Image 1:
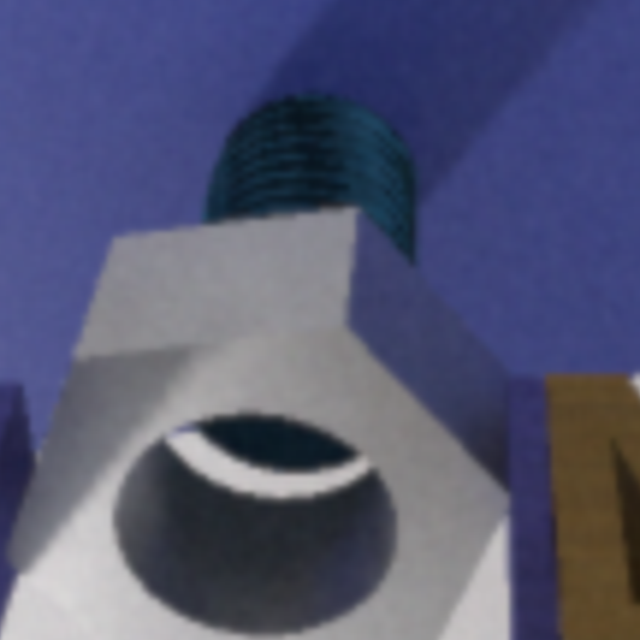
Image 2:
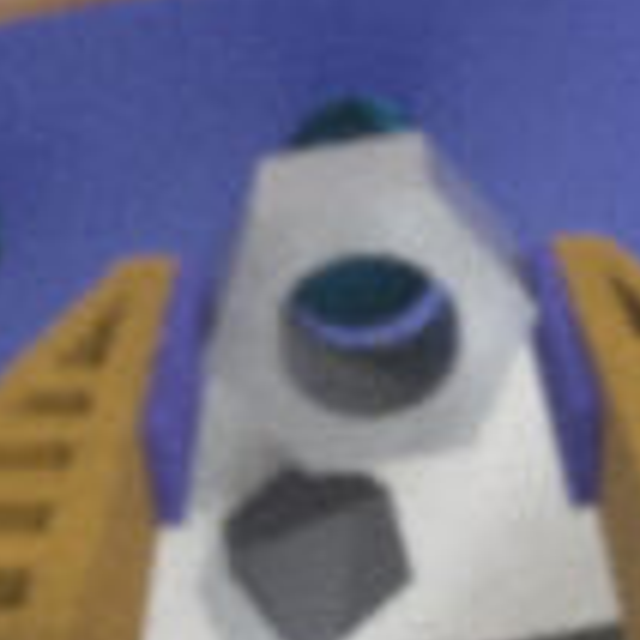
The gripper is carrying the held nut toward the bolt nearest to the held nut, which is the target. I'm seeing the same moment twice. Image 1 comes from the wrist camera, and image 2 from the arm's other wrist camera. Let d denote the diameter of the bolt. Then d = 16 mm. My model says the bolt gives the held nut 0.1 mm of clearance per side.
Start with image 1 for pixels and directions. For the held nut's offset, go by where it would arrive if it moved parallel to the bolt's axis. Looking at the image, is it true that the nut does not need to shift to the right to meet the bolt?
No
